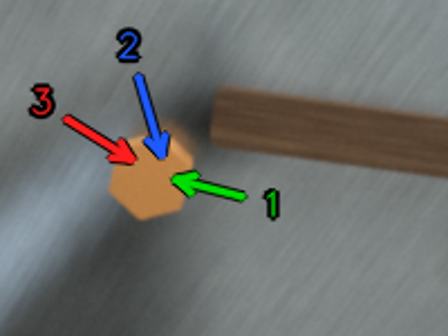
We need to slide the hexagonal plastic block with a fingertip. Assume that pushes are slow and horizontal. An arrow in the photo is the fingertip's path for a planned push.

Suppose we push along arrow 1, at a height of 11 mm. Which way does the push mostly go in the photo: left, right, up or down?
left

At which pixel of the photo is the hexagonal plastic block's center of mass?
[152, 174]

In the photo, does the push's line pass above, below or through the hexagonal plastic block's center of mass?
Through it

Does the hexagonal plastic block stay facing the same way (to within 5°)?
Yes
